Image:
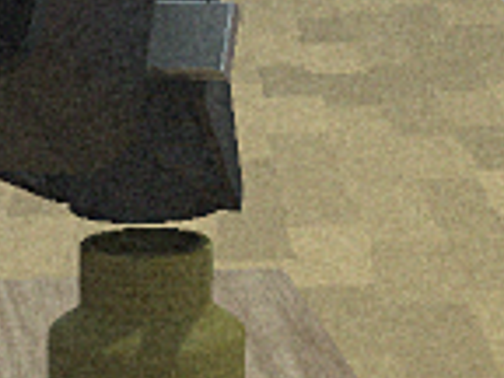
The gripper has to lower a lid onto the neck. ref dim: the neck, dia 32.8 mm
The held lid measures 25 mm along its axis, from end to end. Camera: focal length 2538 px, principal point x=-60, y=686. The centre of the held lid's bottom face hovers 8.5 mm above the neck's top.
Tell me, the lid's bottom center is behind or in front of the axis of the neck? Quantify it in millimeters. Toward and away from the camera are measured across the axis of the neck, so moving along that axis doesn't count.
Hard to tell from this view: somewhere between 9.0 mm in front and 6.0 mm behind. I'd look again from closer, or from another side.
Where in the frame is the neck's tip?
x=145, y=241
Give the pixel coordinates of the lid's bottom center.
x=144, y=207
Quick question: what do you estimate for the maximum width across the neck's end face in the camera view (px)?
129 px
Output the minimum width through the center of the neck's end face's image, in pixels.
30 px
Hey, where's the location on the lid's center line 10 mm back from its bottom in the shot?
x=144, y=166
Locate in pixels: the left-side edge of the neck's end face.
x=81, y=242
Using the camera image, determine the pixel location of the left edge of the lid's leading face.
x=68, y=209
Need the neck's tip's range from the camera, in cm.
63.2 cm
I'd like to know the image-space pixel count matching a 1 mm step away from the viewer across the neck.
0.9
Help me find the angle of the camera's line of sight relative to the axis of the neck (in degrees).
76.8°
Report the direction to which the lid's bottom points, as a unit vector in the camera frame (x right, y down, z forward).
[0.04, 0.92, 0.39]
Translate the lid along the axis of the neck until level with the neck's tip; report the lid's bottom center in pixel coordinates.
x=145, y=241
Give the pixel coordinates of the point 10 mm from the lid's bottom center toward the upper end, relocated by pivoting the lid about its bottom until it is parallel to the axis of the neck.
x=144, y=166
